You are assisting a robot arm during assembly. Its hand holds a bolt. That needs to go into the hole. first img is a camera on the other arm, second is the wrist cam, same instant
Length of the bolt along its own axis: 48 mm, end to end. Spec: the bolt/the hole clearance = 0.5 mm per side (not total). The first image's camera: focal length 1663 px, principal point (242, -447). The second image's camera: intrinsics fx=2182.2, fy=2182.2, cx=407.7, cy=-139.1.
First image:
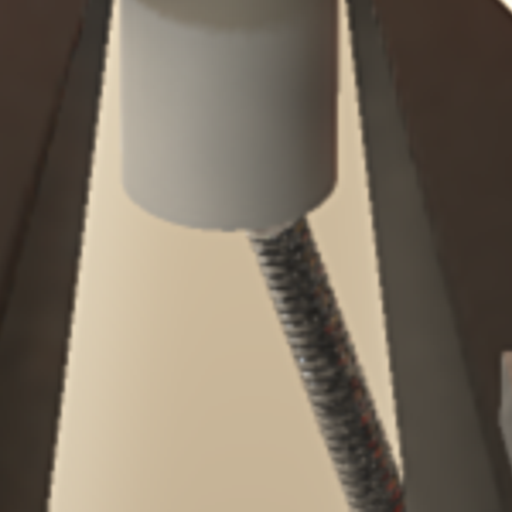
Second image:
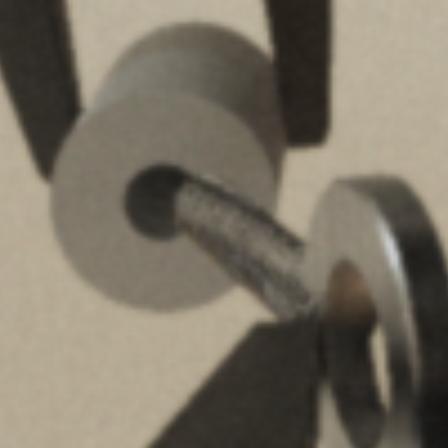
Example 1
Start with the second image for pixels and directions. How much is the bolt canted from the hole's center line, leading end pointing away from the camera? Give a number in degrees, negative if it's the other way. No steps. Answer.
8
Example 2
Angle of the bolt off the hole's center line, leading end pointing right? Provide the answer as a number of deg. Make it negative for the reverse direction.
-18
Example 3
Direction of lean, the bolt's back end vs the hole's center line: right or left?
right
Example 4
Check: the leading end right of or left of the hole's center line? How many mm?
3.0 mm right
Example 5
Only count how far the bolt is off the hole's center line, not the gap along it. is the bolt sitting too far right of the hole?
yes
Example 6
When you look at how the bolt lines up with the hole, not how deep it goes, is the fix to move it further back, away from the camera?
Yes
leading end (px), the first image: (272, 215)
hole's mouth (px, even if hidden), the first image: (229, 172)
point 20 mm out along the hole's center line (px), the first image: (228, 407)
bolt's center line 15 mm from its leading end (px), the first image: (333, 379)
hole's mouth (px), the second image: (162, 202)
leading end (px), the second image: (204, 206)
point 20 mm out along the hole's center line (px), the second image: (133, 283)
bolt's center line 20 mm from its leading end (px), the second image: (284, 274)
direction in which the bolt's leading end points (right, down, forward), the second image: [-0.34, -0.07, 0.94]
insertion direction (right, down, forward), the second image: [-0.02, -0.11, 0.99]
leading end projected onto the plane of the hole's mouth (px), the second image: (208, 193)
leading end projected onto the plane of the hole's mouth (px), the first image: (273, 173)
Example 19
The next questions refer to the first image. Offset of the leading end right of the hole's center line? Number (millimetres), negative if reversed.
3.4
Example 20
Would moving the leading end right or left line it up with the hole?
left
